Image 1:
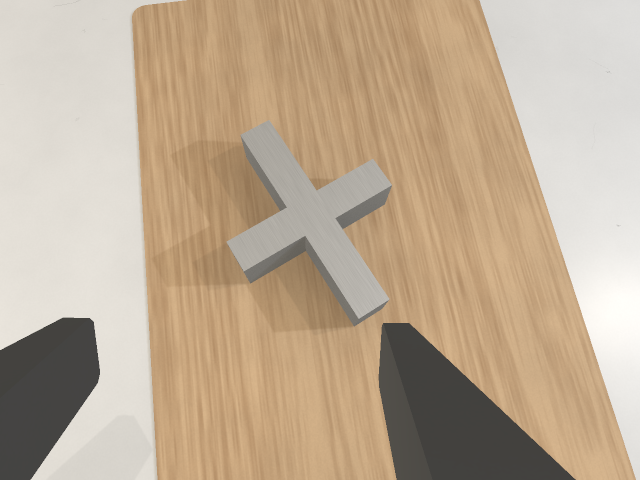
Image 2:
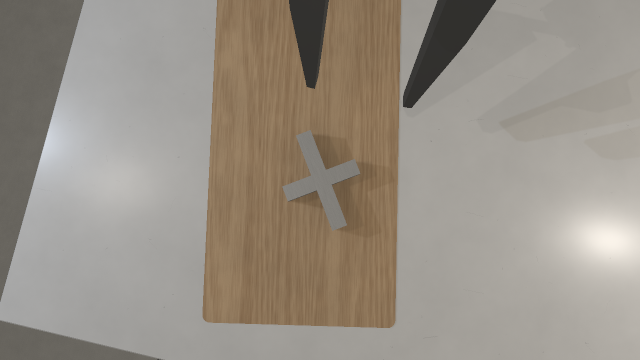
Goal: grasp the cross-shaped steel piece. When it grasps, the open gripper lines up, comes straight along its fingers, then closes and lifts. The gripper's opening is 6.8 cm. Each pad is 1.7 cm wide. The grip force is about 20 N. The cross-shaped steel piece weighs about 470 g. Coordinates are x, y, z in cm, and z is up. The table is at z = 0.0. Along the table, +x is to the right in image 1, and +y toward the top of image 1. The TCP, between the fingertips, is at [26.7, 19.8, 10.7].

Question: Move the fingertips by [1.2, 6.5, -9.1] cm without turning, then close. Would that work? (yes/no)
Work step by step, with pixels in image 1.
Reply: Open fingertips: [225, 222] and [373, 225]
Their height above the table: 1.6 cm
Way in: clear.
The fingers overlap it by 1.5 cm from their tips.
Width at the pads: 5.8 cm
Once gripped, the pads press on it about 20° from head-on.
Weight: about 470 g
Center of mass: [311, 221]
The pads can hold that.
Answer: yes

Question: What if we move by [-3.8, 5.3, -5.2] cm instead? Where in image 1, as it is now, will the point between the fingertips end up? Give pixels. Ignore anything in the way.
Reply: [163, 218]

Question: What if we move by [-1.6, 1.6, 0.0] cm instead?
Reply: [176, 282]

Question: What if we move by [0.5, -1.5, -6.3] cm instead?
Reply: [276, 410]

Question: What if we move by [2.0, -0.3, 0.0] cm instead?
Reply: [320, 363]

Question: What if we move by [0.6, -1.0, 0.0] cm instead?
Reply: [262, 391]

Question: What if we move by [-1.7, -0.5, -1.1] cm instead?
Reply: [179, 371]
